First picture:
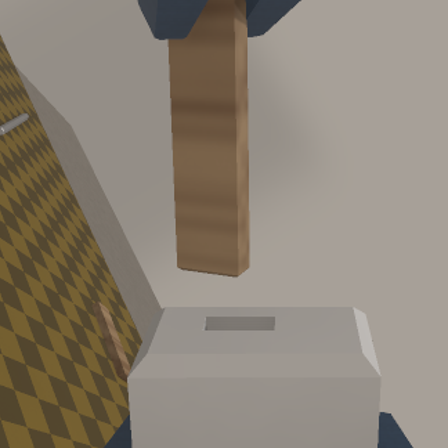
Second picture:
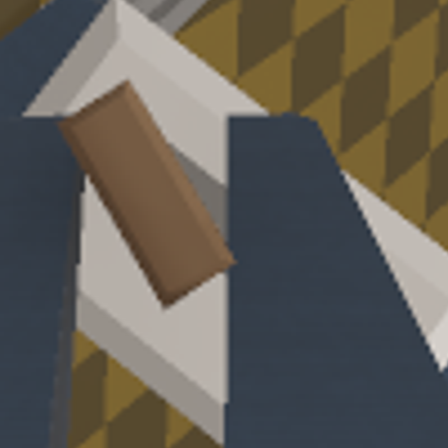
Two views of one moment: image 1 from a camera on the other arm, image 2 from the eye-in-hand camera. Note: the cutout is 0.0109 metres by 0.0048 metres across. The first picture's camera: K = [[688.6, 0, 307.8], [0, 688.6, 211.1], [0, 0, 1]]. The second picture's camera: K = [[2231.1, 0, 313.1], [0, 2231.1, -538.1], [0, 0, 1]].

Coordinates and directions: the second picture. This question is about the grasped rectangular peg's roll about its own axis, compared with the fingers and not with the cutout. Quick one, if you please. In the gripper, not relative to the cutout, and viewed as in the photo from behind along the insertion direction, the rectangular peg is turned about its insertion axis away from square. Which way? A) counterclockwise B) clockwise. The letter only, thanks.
A
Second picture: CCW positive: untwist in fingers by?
-31.8°
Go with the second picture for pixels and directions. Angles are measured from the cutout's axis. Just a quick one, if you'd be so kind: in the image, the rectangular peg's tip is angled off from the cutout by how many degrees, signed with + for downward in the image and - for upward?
+1.8°
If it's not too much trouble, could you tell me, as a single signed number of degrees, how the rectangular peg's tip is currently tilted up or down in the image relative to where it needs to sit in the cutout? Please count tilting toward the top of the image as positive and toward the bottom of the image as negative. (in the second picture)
-1.8°
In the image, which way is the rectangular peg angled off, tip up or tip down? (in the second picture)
Tip down
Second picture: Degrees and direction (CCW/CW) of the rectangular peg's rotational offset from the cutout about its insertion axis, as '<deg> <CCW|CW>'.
21.0 CW
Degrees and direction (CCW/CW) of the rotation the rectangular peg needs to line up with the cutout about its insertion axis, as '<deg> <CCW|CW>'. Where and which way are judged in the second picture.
21.0 CCW
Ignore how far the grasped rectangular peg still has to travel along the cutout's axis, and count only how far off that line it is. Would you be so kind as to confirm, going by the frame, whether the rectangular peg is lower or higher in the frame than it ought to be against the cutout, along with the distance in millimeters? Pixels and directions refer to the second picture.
Higher, 2.3 mm
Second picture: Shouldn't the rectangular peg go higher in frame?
No
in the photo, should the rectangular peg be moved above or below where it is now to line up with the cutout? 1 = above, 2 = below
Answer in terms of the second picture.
2
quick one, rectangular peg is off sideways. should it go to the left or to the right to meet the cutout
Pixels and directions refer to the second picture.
to the right
